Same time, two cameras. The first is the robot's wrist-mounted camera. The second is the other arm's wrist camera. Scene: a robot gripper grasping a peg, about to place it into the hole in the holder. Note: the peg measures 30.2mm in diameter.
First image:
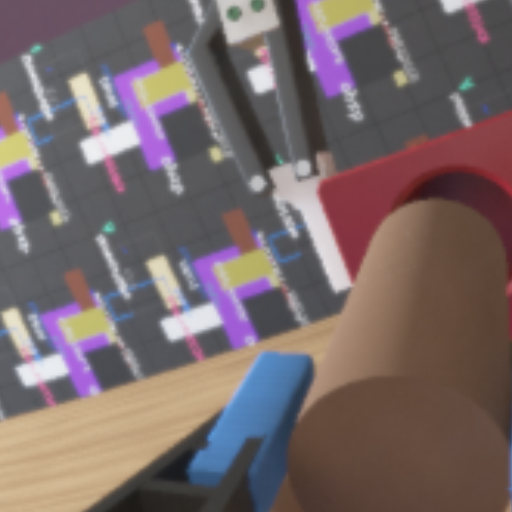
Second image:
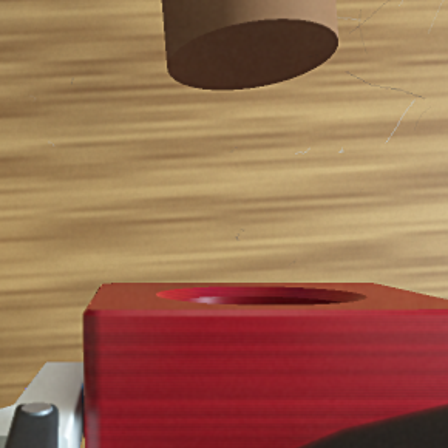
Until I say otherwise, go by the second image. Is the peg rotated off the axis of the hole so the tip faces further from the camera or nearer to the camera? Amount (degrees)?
Nearer, 8.5 degrees

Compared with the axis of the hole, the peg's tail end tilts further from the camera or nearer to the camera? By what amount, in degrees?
Further, 8.5 degrees

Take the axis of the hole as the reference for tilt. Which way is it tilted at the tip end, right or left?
right

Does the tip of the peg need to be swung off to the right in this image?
No.

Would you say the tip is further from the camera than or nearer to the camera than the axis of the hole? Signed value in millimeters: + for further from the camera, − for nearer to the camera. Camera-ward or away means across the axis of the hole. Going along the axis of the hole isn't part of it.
-1

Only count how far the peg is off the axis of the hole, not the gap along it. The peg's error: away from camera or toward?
Toward the camera.
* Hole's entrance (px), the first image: (459, 239)
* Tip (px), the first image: (437, 264)
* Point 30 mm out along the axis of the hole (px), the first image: (436, 261)
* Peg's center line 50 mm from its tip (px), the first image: (420, 358)
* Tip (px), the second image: (251, 58)
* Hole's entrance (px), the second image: (258, 294)
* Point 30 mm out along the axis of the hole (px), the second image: (264, 130)
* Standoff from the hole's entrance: 42 mm
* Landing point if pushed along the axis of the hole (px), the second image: (244, 294)
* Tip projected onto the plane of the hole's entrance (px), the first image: (468, 232)

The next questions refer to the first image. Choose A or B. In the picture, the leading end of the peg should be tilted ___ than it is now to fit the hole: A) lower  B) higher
A

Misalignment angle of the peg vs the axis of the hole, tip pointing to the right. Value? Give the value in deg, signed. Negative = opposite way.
-7.7

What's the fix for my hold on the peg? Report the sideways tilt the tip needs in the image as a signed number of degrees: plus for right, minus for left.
7.7°
